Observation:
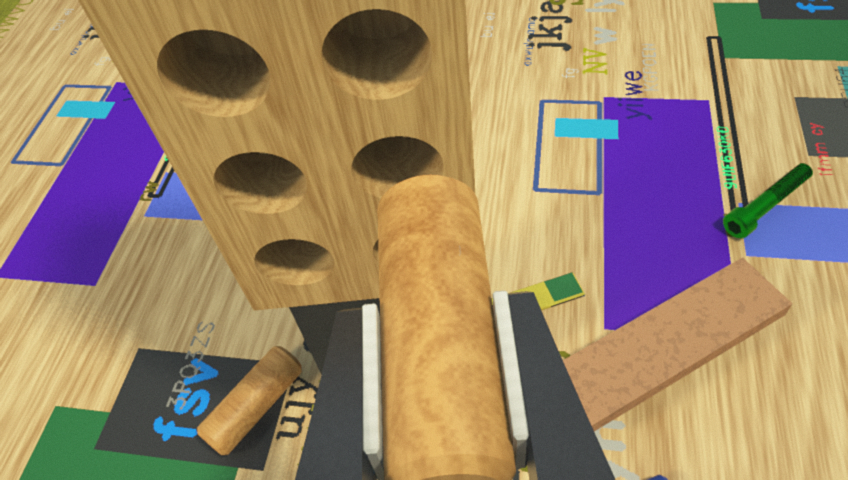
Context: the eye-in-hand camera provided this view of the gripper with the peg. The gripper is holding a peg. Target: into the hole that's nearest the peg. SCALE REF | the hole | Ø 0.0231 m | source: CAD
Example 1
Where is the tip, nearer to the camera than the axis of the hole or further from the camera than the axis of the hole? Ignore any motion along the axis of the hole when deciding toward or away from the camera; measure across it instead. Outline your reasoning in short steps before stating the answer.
Tip at (427, 201), hole at (377, 57)
Gap along the axis ≈ 32.9 mm
Pushed straight in, it lands at (418, 87)
Its miss has a component of 32.5 px further from the camera
Scale that way ≈ 3.73 px/mm
Offset = 32.5 / 3.73 = 8.7 mm
Answer: further
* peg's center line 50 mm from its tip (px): (448, 461)
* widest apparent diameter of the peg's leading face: 79 px
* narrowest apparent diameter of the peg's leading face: 51 px
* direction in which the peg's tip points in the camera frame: [-0.06, -0.79, 0.60]
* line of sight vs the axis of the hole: 38 deg
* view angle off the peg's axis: 50 deg
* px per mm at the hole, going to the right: 4.8
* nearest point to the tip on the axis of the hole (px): (380, 172)
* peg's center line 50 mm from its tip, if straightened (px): (448, 461)
